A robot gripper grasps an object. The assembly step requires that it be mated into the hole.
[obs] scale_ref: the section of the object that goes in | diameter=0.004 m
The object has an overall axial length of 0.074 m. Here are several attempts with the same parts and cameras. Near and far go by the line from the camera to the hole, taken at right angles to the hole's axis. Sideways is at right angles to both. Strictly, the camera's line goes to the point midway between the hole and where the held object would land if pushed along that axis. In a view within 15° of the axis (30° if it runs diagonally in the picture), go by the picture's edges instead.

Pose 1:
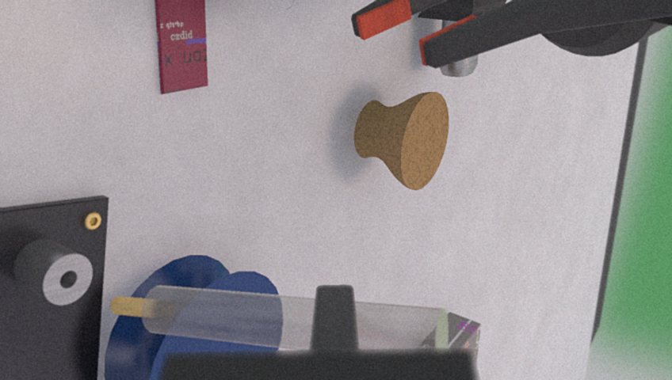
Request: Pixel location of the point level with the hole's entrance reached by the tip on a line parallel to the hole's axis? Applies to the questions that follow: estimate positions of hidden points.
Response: (68, 279)

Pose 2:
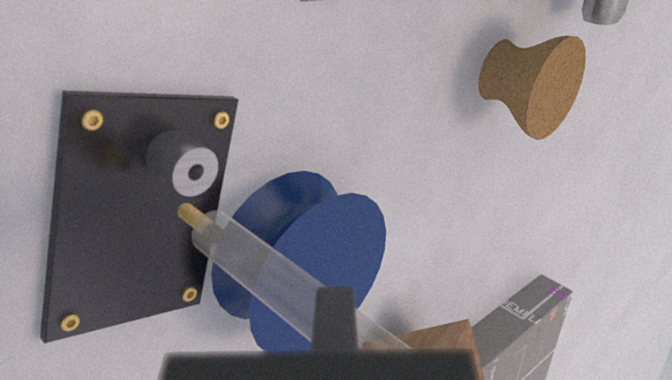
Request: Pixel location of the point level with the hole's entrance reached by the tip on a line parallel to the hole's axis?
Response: (179, 206)

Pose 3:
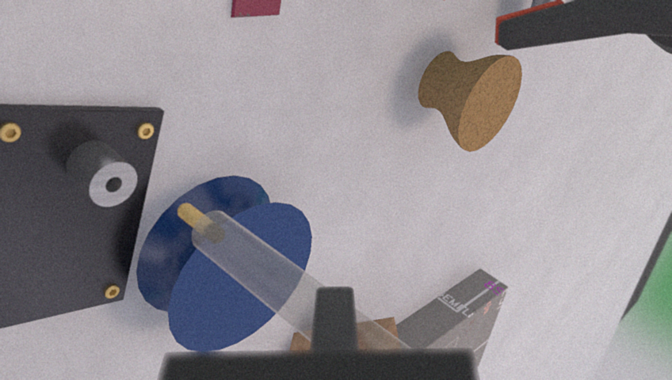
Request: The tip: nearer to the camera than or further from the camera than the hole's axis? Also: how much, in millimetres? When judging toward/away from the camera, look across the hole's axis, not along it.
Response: further, 3.8 mm
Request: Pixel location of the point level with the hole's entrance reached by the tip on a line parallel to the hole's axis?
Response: (142, 172)

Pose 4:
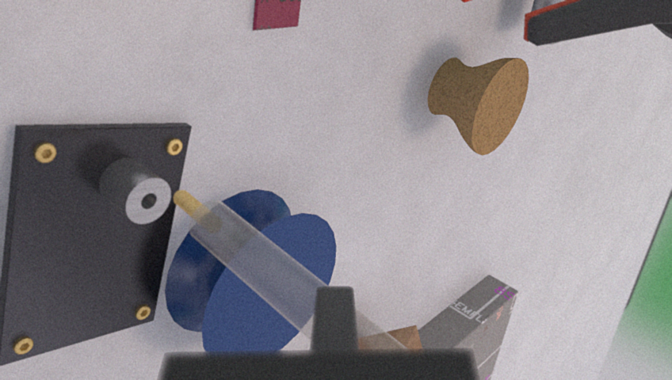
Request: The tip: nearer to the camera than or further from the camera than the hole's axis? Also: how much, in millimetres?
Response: nearer, 3.4 mm
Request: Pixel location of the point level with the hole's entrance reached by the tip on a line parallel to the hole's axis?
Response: (154, 177)

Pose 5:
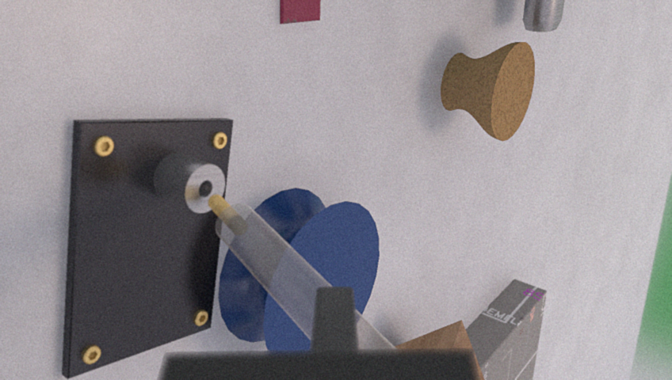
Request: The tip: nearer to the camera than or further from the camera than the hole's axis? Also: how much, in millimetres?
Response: further, 1.4 mm
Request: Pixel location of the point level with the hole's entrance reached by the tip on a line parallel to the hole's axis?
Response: (206, 197)

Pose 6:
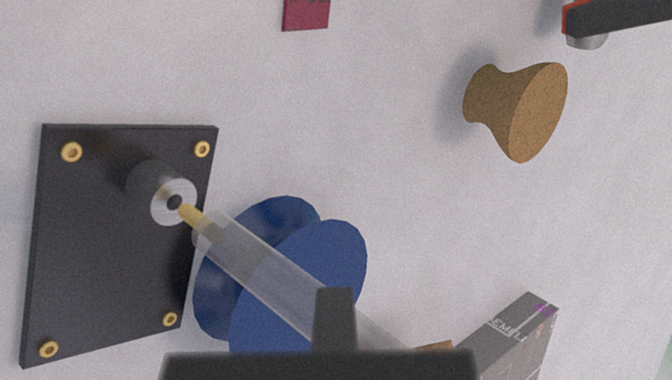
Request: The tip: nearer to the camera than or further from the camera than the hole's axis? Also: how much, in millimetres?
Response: 0.0 mm
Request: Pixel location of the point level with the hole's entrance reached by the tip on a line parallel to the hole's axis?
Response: (174, 202)

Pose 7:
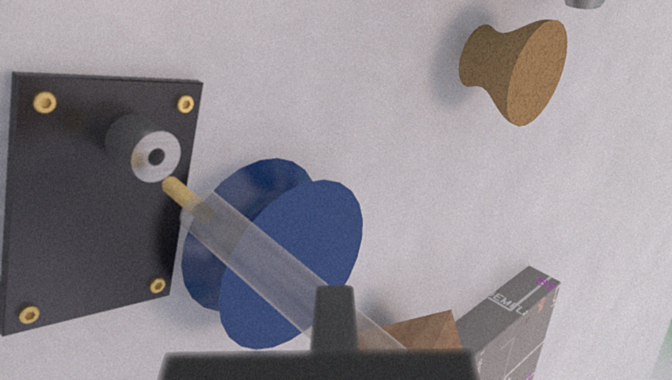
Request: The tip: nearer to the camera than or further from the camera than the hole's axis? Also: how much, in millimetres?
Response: further, 2.1 mm
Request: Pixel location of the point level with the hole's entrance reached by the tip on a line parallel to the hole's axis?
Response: (153, 172)
